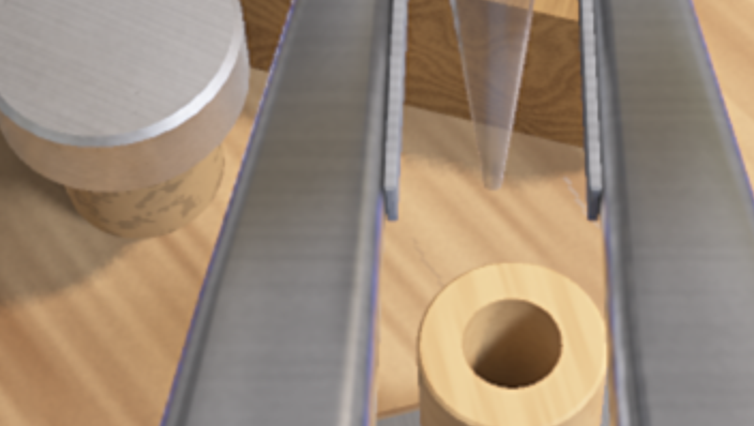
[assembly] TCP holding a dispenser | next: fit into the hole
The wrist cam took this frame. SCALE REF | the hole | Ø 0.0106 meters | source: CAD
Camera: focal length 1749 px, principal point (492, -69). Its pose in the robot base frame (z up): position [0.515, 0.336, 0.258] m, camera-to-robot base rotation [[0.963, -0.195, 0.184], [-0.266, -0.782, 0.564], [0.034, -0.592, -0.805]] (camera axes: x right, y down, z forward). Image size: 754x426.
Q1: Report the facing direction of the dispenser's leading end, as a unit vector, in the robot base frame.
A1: [0.01, -0.11, -0.99]
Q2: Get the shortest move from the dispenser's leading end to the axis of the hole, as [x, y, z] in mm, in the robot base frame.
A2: [0.0, -7.8, 0.8]
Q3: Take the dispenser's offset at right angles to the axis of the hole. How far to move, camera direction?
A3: 8 mm toward the camera.
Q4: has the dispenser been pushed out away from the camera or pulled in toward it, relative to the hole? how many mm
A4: pushed out away from the camera, 8 mm
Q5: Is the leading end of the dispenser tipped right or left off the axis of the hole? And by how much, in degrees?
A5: 0°
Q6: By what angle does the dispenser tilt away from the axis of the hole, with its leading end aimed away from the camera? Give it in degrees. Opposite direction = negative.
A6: 0
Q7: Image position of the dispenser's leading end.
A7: (492, 183)
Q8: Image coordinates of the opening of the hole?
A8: (512, 343)
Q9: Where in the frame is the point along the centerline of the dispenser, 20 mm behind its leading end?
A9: (492, 59)
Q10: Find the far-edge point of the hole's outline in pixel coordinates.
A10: (512, 298)
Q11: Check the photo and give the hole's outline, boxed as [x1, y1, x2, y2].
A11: [462, 298, 562, 388]
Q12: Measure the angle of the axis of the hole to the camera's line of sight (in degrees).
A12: 29°
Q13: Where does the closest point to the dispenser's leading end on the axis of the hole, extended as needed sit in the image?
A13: (514, 249)
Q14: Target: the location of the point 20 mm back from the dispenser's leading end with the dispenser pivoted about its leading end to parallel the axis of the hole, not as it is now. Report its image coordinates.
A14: (493, 59)
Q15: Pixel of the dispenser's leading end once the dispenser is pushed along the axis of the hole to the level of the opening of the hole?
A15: (491, 279)
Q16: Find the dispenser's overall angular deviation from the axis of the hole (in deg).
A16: 0°
